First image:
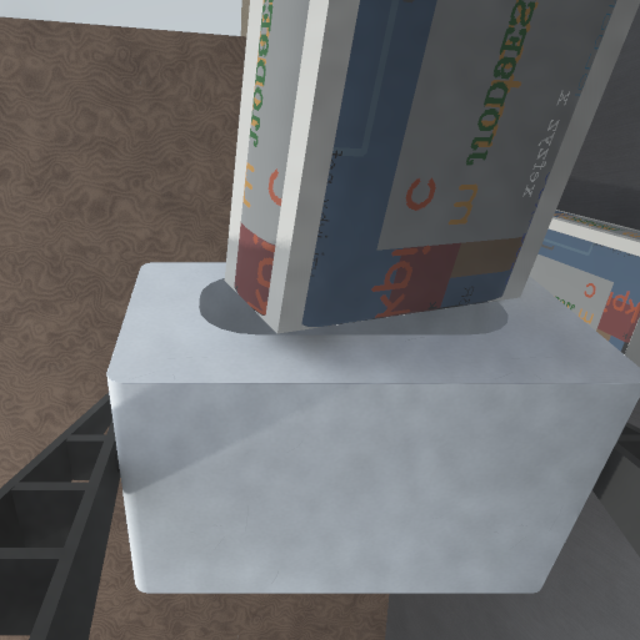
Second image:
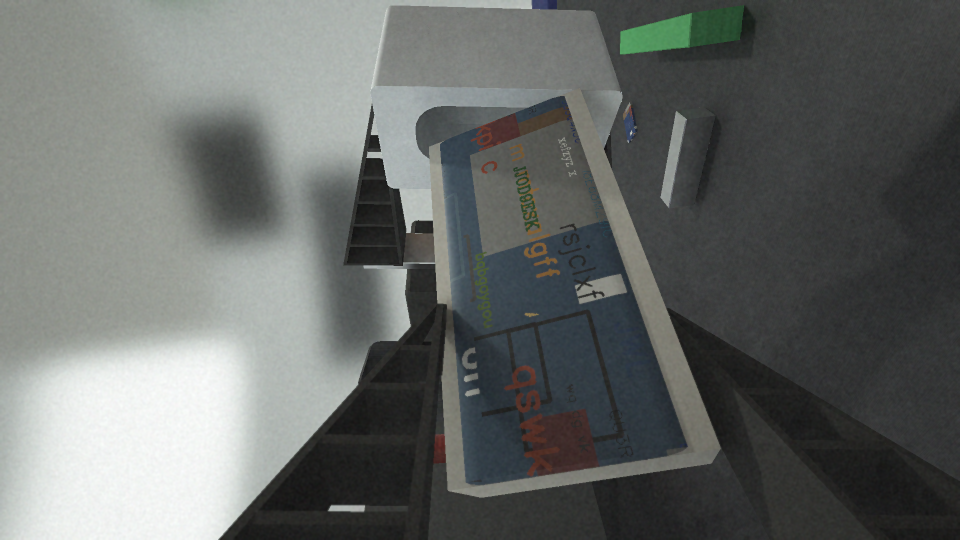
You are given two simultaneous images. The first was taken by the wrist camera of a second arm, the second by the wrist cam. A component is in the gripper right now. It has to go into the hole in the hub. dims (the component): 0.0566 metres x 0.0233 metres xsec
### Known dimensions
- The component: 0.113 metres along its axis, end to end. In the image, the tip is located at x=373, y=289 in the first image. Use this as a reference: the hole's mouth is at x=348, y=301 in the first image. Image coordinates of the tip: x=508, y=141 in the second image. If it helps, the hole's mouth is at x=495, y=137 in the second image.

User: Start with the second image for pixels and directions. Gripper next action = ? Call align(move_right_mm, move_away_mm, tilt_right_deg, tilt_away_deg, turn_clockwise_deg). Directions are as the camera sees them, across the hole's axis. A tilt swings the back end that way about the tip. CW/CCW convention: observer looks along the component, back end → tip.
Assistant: align(-4.6, -0.5, -5, 0, 23)
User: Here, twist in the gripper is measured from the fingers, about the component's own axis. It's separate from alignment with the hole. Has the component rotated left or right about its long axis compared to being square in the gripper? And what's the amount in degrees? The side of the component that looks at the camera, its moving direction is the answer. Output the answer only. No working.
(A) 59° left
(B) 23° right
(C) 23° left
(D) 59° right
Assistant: C
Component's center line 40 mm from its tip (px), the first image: x=430, y=59
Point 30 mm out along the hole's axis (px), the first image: x=370, y=142
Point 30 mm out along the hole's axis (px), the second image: x=499, y=197
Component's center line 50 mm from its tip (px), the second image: x=531, y=250
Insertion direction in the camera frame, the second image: [-0.01, -0.84, 0.54]
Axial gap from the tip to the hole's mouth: 2.6 mm
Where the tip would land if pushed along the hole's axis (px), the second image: x=507, y=137
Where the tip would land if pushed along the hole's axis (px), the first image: x=371, y=301
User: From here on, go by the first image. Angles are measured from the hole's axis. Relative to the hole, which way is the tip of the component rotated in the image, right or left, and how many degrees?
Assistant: Left, 4 degrees
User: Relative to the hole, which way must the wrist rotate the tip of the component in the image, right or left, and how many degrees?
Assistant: Right, 4 degrees
